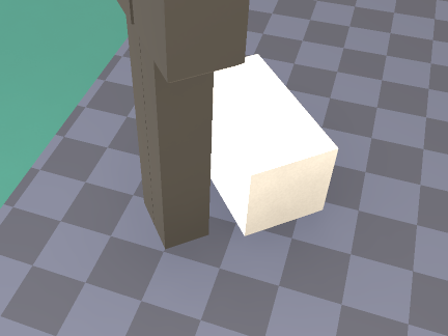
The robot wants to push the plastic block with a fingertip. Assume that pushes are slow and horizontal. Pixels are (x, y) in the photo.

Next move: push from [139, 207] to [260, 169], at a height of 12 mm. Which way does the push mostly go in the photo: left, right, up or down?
right

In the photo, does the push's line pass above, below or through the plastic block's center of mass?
Below it

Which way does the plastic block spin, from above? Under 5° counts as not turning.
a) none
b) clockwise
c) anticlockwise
c
